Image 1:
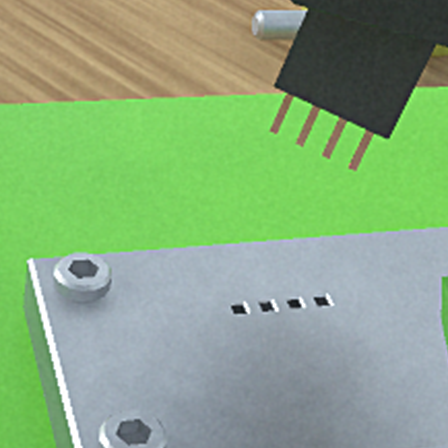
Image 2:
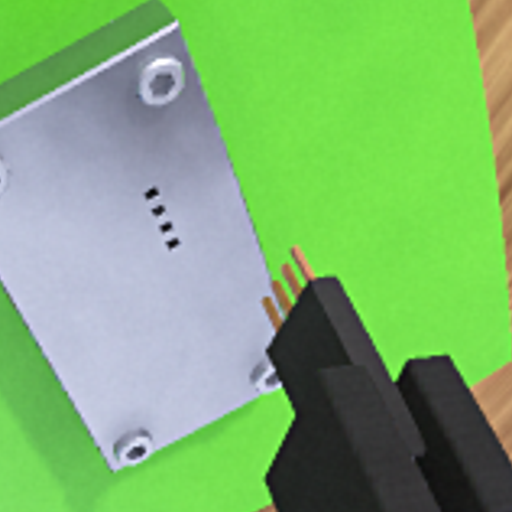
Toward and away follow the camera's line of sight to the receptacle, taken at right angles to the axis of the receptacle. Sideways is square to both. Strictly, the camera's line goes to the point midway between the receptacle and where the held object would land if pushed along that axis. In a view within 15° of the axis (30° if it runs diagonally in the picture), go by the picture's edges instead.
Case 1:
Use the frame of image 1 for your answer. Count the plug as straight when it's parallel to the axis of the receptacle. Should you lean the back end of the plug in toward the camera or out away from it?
toward
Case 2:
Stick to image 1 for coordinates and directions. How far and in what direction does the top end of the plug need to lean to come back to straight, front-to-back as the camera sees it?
3° toward the camera
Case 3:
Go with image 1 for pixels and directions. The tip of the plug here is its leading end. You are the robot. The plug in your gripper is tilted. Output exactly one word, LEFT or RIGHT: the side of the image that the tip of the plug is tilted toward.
LEFT
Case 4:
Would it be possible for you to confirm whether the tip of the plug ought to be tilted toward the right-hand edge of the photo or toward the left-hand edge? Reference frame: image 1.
It ought to be tilted toward the right-hand edge.
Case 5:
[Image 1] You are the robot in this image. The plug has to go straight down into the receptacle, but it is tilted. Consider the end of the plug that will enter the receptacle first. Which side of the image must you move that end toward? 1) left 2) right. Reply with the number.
2
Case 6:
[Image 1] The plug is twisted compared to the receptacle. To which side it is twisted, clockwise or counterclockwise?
Clockwise
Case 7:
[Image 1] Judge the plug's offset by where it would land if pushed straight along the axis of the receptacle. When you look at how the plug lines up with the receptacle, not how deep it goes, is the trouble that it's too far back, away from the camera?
Yes
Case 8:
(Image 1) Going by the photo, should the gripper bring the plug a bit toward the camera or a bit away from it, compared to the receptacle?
A bit toward the camera, 11.5 mm.
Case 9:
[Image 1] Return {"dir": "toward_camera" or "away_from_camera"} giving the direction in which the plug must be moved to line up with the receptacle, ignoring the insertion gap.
{"dir": "toward_camera"}
